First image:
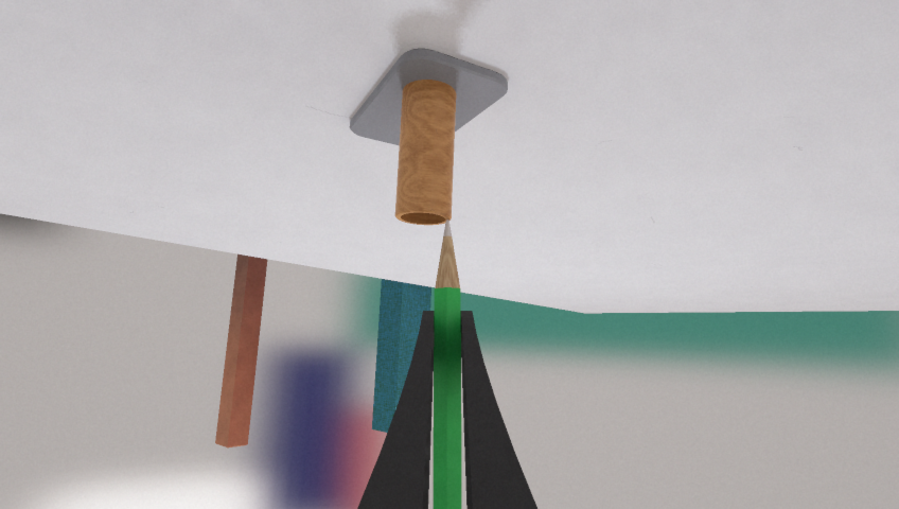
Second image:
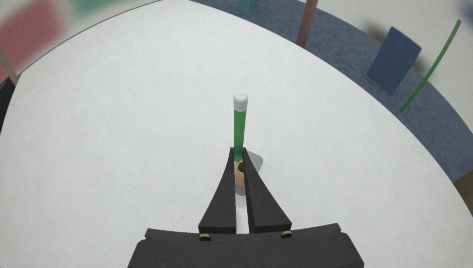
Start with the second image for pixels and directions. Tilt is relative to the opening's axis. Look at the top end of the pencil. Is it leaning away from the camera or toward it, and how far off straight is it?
Toward the camera, 2 degrees

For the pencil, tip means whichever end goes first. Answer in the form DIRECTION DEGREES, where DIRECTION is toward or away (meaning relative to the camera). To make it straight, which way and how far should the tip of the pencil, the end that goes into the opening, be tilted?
toward 2

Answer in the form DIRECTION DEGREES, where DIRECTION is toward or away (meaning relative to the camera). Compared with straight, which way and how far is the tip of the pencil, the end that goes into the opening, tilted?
away 2

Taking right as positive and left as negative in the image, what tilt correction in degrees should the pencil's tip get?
-2°

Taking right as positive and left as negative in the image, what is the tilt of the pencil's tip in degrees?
2°

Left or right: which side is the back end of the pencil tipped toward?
Left

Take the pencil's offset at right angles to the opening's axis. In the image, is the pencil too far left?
Yes

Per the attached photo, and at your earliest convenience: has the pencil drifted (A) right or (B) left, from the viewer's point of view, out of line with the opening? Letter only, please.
B
